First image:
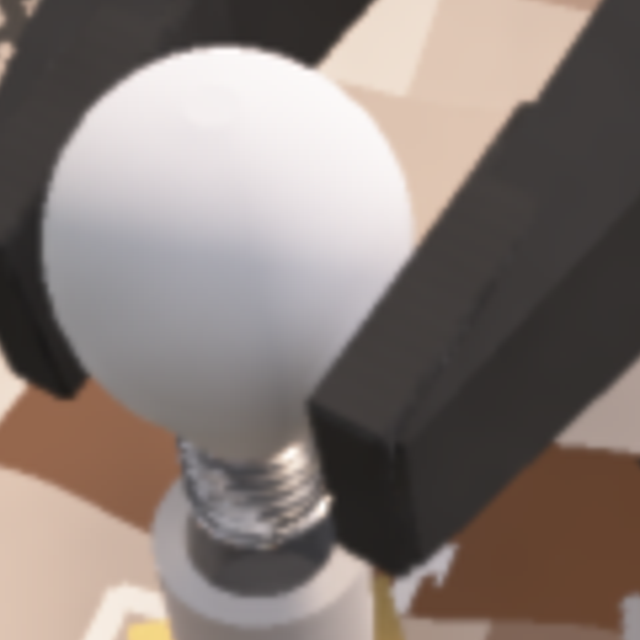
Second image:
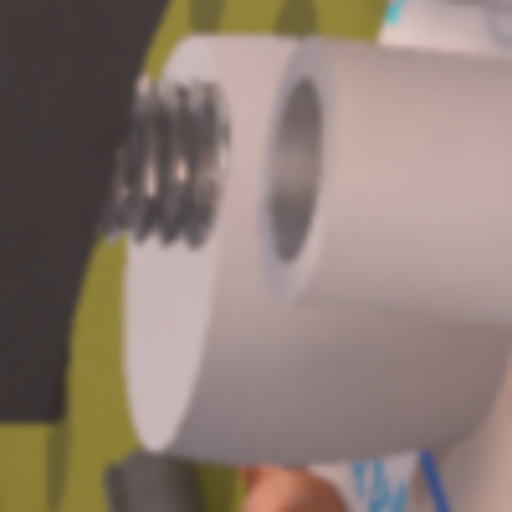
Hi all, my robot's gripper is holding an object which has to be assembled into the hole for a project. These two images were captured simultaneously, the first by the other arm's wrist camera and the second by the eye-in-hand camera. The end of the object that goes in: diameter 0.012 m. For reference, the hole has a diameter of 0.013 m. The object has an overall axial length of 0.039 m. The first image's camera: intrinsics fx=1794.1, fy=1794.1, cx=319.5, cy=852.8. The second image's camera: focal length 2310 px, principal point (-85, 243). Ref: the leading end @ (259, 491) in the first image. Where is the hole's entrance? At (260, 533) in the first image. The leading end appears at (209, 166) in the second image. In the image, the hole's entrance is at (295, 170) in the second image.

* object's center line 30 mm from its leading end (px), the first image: (225, 217)
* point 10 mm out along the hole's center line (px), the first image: (251, 459)
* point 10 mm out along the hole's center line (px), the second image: (153, 156)
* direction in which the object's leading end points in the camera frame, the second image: [0.99, 0.09, 0.10]
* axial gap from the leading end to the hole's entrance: 6.1 mm
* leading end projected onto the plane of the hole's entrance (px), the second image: (296, 174)
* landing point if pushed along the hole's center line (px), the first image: (264, 535)
